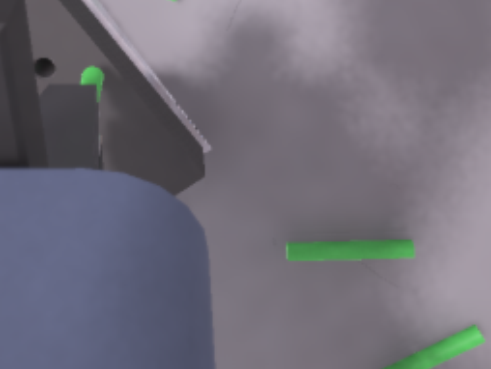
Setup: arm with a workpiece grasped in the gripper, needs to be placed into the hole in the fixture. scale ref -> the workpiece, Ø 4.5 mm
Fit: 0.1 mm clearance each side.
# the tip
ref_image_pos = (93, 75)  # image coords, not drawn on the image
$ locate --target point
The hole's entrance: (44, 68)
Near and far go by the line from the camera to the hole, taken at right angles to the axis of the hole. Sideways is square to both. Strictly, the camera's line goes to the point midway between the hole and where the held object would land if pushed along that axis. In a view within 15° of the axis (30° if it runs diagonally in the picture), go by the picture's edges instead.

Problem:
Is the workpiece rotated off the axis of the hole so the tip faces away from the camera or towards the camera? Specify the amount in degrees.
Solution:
Can't tell exactly from this view: probably between 27 degrees towards and 14 degrees away. A closer look or another angle would help.
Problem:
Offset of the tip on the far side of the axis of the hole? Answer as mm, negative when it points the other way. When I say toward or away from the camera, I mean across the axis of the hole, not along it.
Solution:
-5.2
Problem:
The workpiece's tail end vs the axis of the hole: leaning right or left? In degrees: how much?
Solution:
Can't tell exactly from this view: somewhere between 22 degrees left and 16 degrees right. I'd look again from closer, or from another side.
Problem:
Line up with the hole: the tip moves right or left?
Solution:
Left
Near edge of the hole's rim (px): (47, 59)
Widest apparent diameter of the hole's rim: 21 px
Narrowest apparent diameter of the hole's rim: 19 px
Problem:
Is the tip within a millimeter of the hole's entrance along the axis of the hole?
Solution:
No
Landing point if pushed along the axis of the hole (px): (95, 66)
